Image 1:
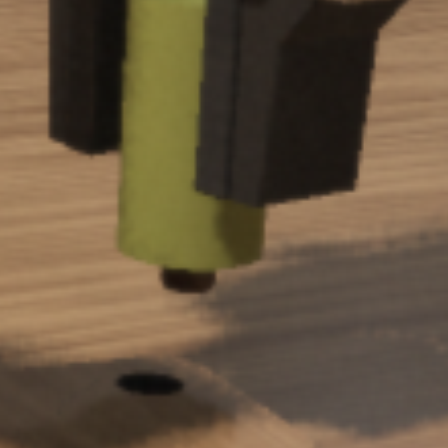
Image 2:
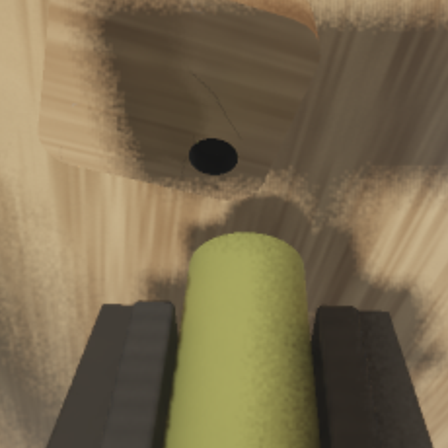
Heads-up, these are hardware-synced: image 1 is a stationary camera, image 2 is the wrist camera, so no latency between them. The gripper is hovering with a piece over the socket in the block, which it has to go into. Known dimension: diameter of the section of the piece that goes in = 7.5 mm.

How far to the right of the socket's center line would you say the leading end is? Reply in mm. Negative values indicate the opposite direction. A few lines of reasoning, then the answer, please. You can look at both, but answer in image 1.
Leading end at [187, 286], socket at [149, 383]
Gap along the axis ≈ 9.7 mm
Pushed straight in, it lands at [182, 355]
Its miss has a component of 31.3 px to the right
Scale that way ≈ 7.54 px/mm
Offset = 31.3 / 7.54 = 4.2 mm
=> 4.2
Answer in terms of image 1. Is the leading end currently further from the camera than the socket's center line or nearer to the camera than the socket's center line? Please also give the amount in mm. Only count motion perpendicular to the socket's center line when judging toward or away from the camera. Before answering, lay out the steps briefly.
Image 1: leading end at [187, 286], socket at [149, 383]
Image 2: leading end at [247, 244], socket at [213, 157]
Let g be the gap along the axis, d the offset away from image 1's camera, and s the offset to the right in image 1
s ≈ 4.2 mm
In image 1 it looks 13.3 mm out along the axis: 0.95 g + 0.31 d = 13.3
In image 2 it looks 7.9 mm across the axis (right is positive): 0.8 d - 0.6 s = 7.9
Solving: g = 9.7 mm, d = 13.0 mm
=> 13.0 mm further
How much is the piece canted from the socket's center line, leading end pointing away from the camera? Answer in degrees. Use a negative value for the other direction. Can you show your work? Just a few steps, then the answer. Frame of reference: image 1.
If it were straight, the piece would be seen about 74° from end-on
It's seen about 74° from end-on
Its tail end leans 74 - 74 = 0°
=> 0
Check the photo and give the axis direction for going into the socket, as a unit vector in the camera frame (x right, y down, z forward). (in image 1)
[-0.06, 0.95, 0.31]
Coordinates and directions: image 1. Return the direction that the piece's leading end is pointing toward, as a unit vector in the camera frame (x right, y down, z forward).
[-0.06, 0.95, 0.31]
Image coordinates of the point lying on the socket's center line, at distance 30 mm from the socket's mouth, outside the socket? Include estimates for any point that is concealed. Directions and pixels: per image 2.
[194, 315]
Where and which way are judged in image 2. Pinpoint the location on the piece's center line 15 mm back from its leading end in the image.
[245, 326]
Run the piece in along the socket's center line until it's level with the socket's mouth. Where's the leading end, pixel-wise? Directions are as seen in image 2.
[248, 203]
